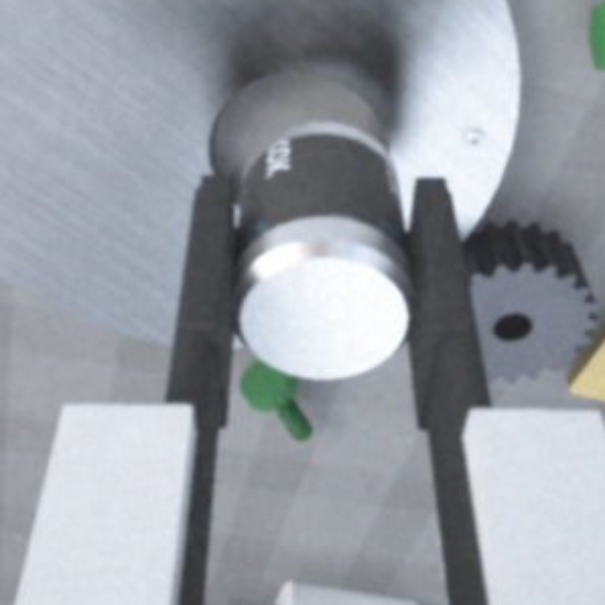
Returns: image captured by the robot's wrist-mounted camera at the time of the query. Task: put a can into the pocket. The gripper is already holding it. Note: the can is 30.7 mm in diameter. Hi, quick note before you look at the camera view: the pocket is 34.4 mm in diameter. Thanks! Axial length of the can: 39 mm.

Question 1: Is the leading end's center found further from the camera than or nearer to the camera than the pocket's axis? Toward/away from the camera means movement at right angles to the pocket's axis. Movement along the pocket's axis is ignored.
further
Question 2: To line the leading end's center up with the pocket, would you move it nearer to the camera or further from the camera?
nearer
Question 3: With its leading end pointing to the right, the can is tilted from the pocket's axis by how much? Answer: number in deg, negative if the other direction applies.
0.0
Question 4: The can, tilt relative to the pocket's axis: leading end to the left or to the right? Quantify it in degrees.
0.0°
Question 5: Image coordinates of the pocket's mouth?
[298, 154]
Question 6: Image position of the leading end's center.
[319, 184]
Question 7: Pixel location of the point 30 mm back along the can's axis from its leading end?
[322, 286]
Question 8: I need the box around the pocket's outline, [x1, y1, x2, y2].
[213, 77, 383, 222]
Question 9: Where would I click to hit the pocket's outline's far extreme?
[299, 222]
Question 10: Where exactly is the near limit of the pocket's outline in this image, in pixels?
[297, 77]
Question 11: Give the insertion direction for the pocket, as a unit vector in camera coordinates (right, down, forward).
[0.01, -0.62, 0.78]
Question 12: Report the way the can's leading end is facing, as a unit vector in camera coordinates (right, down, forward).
[0.01, -0.62, 0.78]
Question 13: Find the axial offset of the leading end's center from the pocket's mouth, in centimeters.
0.64 cm
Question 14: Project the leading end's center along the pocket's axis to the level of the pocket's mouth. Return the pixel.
[319, 166]
